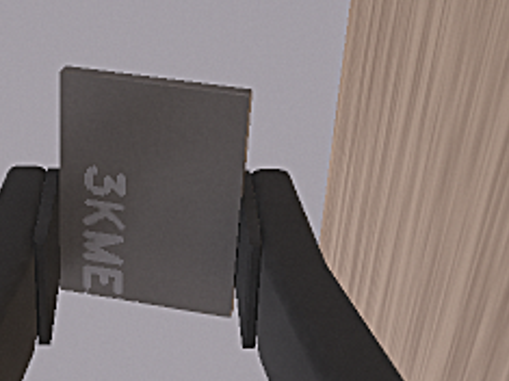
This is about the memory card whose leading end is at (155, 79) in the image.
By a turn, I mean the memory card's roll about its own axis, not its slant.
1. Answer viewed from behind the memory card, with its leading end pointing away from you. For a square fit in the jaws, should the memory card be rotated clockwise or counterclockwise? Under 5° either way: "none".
clockwise

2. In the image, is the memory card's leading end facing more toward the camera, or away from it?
toward
